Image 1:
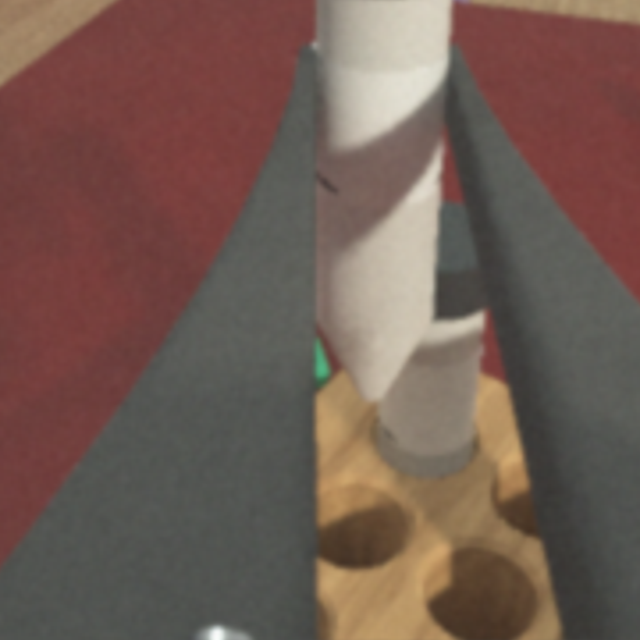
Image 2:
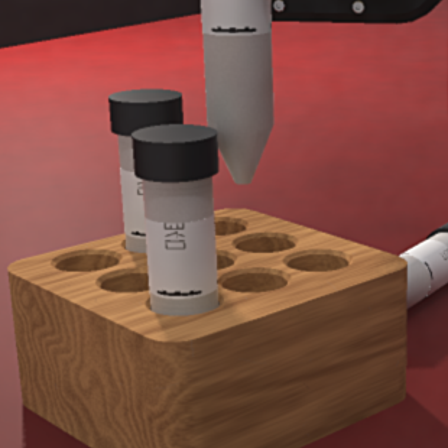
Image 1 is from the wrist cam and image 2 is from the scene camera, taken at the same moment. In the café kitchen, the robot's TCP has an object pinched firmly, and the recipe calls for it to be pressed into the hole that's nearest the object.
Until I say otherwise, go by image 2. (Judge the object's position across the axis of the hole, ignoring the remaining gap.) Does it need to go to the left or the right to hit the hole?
right
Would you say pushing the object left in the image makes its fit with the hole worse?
Yes
